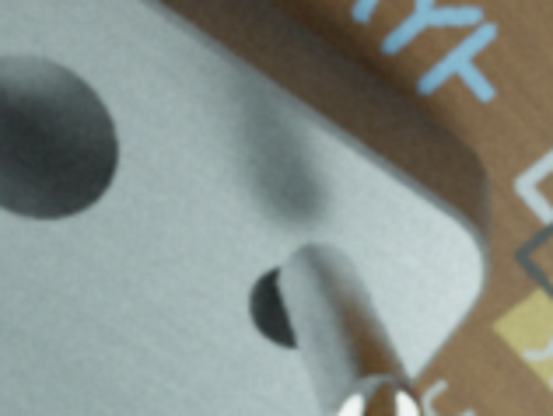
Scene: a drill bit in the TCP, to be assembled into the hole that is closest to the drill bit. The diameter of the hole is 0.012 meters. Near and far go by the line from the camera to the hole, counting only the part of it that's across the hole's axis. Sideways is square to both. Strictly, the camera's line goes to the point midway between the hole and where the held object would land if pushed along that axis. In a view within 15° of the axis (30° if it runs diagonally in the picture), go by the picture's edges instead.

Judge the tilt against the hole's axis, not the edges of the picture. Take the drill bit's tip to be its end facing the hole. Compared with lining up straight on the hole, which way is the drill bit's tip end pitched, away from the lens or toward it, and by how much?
Away from the lens, 7°
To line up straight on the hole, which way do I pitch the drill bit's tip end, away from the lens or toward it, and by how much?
Toward the lens, 7°
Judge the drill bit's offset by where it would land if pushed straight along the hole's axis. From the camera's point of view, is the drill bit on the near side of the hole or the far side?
The near side.
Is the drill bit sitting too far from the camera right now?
No
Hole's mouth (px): (294, 308)
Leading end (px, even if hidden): (317, 276)
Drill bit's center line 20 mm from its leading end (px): (345, 345)
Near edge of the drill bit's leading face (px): (326, 247)
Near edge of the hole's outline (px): (308, 267)
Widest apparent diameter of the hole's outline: 95 px
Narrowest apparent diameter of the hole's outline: 84 px
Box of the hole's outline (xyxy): [248, 264, 341, 350]
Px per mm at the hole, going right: 7.9
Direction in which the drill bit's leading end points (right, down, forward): [-0.27, -0.45, 0.85]
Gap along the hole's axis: 10.8 mm
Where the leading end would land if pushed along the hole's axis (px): (328, 242)
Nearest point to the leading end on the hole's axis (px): (282, 345)
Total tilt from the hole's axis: 15°
